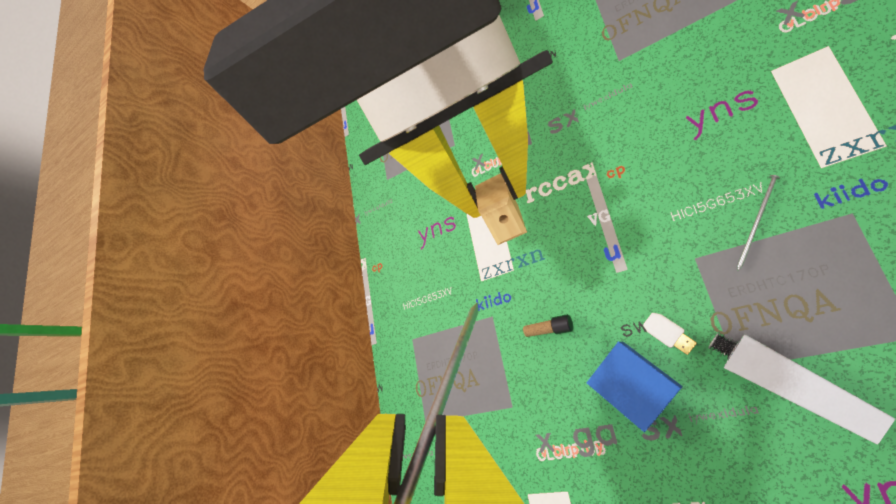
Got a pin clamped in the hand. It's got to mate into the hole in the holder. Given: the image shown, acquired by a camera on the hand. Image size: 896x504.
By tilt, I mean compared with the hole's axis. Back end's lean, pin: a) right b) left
b

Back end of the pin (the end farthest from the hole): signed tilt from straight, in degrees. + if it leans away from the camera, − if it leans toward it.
-4°

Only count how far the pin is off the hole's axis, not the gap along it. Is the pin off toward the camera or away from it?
away

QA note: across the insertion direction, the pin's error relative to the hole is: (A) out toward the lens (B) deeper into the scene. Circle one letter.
B

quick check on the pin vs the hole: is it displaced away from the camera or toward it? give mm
away from the camera, 2 mm

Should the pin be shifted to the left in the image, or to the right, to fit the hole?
It should be shifted to the right.

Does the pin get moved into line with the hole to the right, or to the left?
right
